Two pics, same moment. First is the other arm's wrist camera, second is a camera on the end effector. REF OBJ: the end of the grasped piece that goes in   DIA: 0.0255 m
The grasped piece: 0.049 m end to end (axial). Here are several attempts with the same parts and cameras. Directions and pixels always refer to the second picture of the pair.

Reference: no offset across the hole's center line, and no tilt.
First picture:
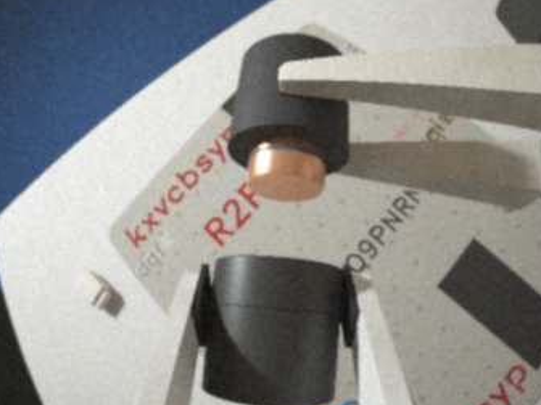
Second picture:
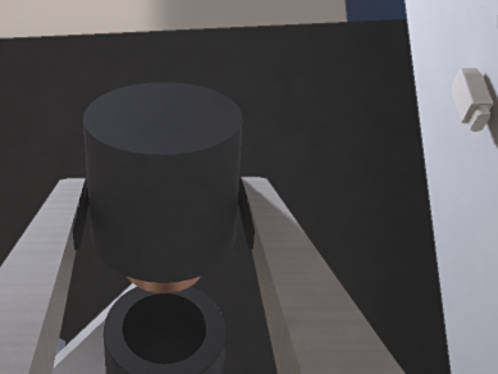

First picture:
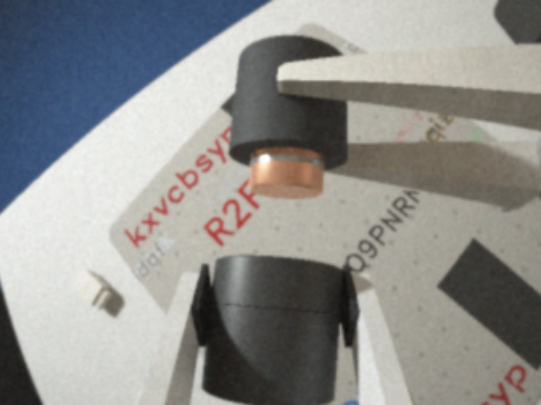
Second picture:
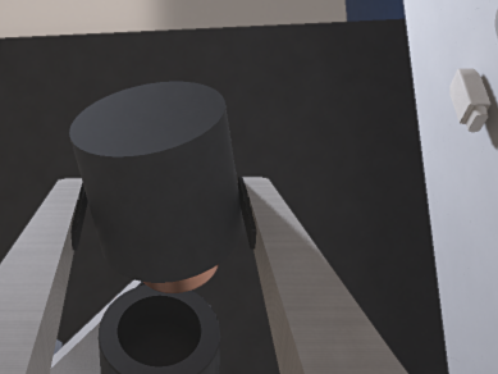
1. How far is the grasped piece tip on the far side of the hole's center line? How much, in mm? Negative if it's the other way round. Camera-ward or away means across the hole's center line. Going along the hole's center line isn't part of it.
0

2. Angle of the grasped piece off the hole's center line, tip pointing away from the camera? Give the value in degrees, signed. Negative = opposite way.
-1

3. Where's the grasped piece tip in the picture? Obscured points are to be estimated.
(178, 261)

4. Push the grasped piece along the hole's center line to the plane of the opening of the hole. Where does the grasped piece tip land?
(178, 328)

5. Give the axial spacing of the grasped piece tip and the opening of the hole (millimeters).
27 mm

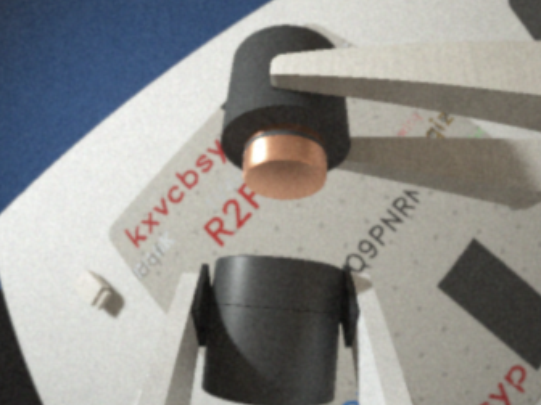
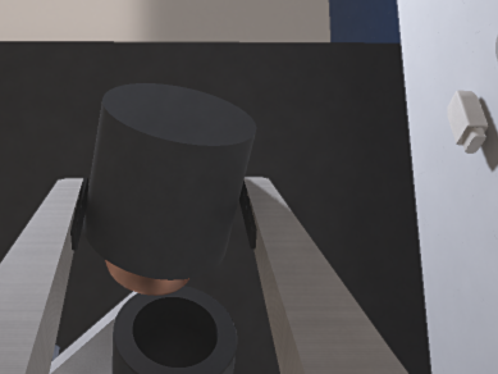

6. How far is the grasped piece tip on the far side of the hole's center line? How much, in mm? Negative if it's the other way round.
-1

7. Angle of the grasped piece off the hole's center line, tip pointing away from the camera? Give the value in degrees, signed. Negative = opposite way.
-4

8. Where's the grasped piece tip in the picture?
(148, 265)

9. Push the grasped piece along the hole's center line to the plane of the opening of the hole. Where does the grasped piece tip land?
(144, 329)

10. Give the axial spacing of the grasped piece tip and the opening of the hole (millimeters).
24 mm

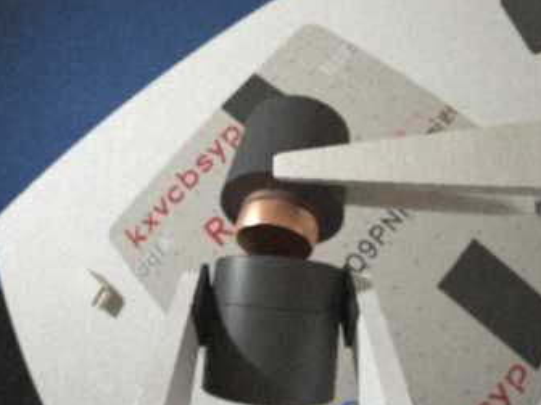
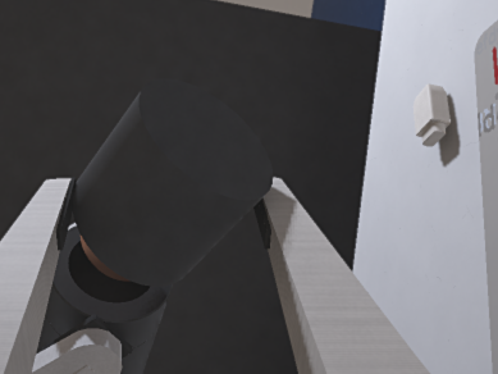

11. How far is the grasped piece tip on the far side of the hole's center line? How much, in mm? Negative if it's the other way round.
2

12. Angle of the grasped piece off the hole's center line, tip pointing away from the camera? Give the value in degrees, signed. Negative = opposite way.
3

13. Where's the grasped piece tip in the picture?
(116, 243)

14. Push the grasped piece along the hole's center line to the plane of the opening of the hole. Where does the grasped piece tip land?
(112, 259)

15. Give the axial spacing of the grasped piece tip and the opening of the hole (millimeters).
7 mm
